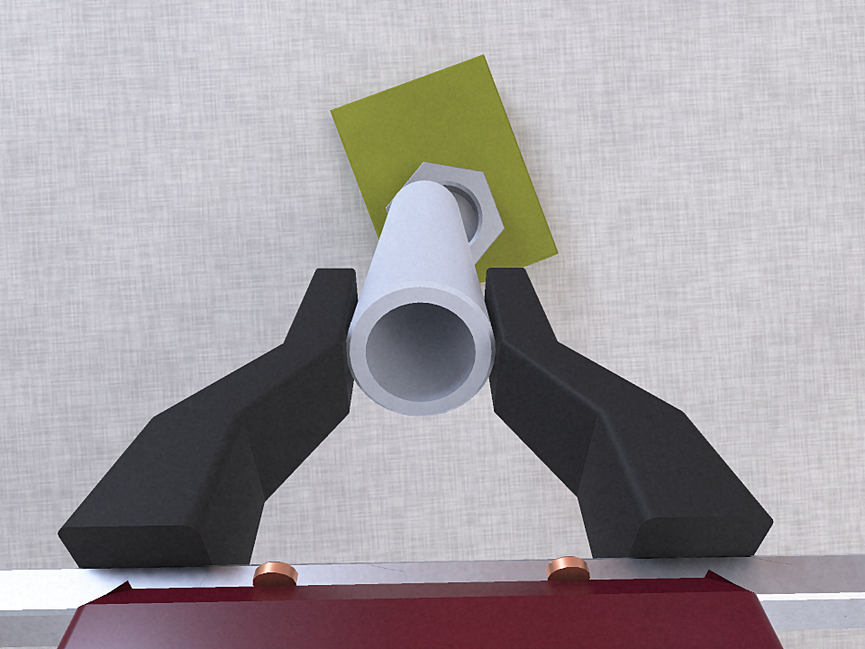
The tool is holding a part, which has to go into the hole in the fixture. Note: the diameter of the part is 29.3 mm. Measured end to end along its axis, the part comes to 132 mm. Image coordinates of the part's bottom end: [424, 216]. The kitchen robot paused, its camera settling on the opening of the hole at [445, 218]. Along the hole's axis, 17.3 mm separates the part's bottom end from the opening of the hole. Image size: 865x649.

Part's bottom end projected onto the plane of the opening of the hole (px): [424, 223]
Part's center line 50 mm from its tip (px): [423, 246]
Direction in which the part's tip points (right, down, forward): [-0.02, -0.37, 0.93]
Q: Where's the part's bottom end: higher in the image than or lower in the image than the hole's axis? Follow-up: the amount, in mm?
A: Lower, 2 mm
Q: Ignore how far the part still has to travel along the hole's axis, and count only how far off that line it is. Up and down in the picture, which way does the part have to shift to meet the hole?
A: Up
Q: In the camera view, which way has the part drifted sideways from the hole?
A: To the left
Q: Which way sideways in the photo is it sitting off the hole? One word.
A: left
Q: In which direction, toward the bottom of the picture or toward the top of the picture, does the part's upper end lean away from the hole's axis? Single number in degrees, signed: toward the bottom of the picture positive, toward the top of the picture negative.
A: 22
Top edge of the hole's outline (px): [445, 184]
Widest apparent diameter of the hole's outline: 68 px
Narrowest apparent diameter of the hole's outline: 67 px
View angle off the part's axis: 11°
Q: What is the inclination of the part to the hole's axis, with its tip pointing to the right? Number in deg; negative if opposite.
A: 1
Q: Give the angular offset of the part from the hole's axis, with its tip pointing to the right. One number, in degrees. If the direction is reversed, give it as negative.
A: 1
